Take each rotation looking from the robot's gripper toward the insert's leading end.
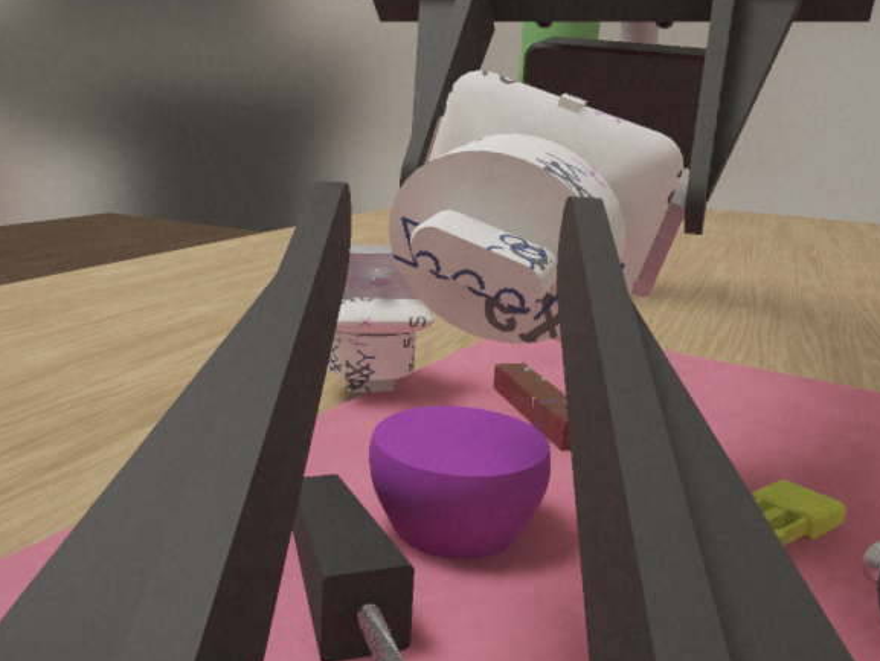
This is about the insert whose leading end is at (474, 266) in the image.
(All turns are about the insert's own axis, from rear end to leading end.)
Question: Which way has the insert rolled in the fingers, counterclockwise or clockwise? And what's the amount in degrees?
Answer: counterclockwise, 17°
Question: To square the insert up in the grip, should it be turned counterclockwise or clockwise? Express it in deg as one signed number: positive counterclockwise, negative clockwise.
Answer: -17
